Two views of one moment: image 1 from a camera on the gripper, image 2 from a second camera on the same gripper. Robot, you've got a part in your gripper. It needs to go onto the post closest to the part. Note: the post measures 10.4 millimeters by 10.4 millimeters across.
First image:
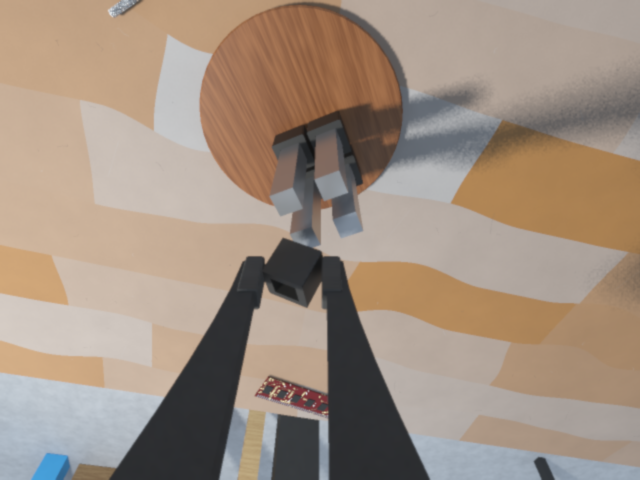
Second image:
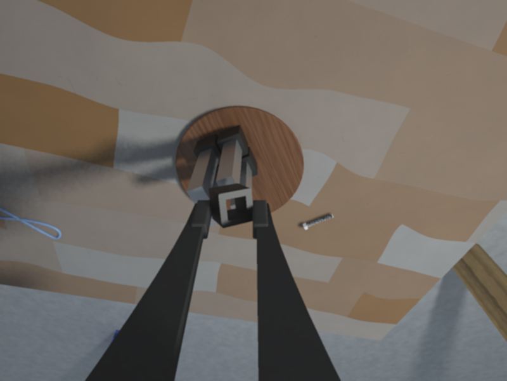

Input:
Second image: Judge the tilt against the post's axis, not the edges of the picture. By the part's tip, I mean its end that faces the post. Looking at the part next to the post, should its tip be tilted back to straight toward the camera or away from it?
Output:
Its tip should be tilted back toward the camera.
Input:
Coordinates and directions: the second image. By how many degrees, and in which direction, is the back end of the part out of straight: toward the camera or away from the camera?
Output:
26°, toward the camera
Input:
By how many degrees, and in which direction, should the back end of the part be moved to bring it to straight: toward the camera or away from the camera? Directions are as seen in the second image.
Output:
26°, away from the camera
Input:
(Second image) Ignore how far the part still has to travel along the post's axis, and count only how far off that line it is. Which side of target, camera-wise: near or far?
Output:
Far.
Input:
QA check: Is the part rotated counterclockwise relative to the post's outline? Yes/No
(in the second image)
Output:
No
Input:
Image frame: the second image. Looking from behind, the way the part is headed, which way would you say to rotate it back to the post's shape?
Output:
Counterclockwise.
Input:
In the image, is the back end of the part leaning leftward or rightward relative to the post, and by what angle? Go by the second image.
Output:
Rightward, 21°
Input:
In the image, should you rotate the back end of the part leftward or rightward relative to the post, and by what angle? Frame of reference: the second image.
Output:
Leftward, 21°
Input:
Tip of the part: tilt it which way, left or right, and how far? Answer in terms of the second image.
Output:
21° to the right
